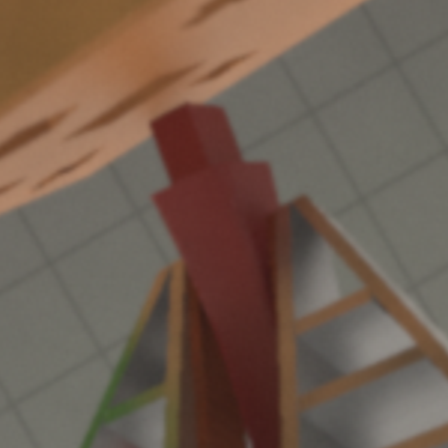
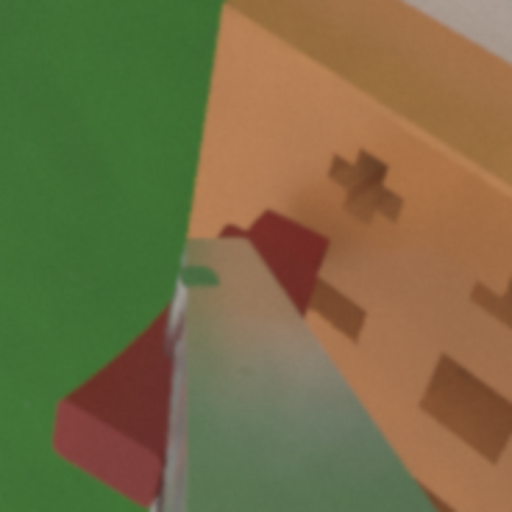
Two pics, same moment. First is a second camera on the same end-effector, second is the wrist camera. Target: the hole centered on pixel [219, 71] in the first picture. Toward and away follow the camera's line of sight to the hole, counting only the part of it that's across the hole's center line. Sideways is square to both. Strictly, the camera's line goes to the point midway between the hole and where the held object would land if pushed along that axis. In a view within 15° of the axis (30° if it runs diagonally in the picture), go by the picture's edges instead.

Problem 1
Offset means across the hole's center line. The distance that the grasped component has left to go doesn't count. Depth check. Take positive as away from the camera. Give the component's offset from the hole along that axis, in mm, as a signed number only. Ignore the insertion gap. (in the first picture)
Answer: +8.1
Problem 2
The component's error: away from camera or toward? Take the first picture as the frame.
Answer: Away from the camera.
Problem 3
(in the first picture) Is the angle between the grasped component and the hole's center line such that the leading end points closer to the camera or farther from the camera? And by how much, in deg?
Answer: Farther, 10°
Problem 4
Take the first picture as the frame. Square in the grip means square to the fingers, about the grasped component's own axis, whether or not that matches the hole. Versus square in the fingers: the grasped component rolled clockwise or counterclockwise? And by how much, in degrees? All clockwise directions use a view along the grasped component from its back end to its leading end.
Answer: 0°
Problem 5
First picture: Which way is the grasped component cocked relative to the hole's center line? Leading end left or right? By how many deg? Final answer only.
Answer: Right, 9°
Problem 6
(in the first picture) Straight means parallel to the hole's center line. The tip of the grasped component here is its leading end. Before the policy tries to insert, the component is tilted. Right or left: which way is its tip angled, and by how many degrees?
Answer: Right, 9 degrees
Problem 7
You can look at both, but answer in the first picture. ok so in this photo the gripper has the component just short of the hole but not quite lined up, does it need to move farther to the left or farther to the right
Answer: farther to the right
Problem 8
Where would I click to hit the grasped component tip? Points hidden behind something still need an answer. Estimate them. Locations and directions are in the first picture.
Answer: [185, 113]
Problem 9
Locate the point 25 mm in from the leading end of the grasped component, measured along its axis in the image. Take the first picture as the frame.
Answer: [277, 357]
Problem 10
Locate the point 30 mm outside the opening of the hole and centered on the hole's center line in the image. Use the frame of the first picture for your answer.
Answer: [388, 360]
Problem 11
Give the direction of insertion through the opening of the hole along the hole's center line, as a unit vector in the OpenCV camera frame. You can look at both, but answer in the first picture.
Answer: [-0.50, -0.86, 0.02]
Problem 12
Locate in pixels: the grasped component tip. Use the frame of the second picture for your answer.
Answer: [294, 237]
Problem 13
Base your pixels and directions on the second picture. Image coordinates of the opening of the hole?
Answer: [329, 305]
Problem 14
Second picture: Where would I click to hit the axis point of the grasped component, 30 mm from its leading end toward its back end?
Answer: [148, 404]
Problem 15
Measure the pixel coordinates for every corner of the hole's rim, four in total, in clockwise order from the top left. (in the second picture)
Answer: [303, 266], [366, 312], [356, 343], [295, 297]
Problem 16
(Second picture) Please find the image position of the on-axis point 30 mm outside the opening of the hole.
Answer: [138, 453]
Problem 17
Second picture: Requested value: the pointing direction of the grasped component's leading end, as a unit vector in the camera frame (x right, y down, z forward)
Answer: [0.59, -0.57, 0.57]
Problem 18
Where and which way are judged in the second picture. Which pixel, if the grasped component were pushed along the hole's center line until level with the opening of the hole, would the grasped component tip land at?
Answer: [301, 232]
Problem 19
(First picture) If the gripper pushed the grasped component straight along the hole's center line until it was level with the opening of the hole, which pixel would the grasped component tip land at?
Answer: [179, 103]
